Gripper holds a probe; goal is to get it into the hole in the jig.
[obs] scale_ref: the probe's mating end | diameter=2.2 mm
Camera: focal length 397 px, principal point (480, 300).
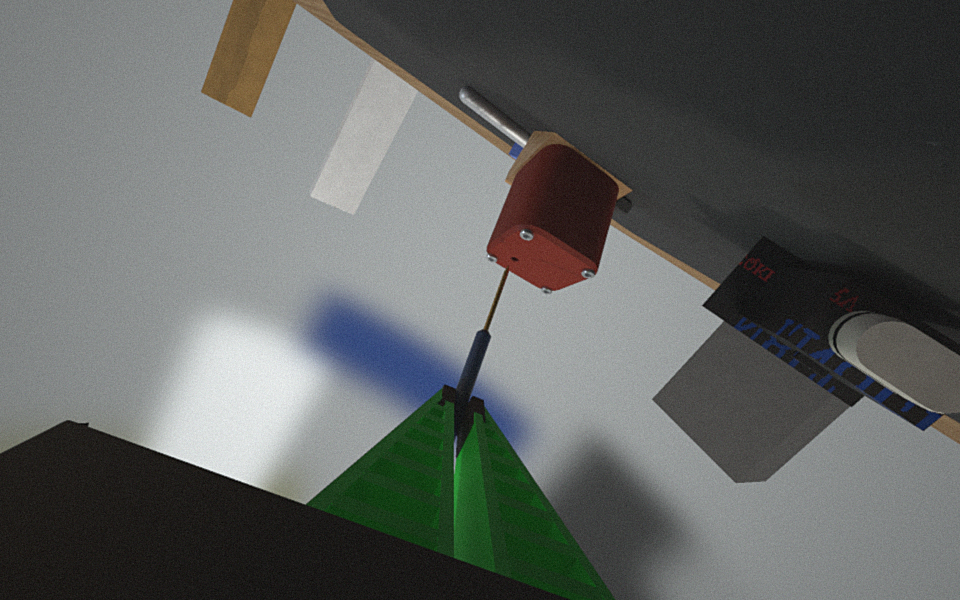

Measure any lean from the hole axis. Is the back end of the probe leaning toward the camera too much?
No

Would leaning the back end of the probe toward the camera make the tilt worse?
No

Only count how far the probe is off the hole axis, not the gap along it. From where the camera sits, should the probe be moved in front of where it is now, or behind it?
behind
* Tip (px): (508, 265)
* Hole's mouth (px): (514, 259)
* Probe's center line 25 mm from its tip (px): (490, 316)
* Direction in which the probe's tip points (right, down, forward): [0.33, -0.88, 0.35]
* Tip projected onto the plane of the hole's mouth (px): (514, 249)
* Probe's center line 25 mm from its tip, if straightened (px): (490, 315)
